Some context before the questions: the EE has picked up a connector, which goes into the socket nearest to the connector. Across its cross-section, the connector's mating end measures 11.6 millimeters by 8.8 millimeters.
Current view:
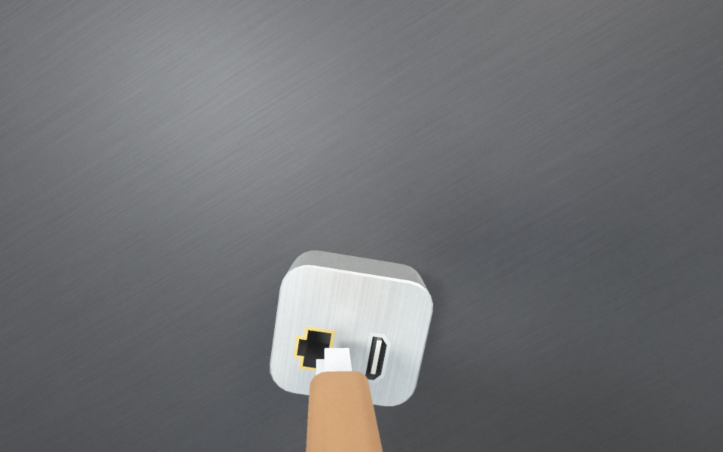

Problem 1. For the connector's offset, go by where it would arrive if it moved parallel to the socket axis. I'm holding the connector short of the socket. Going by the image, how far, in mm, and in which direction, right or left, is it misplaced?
6 mm, right
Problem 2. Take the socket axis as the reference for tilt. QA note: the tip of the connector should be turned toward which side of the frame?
Right
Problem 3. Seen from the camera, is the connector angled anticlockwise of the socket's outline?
Yes
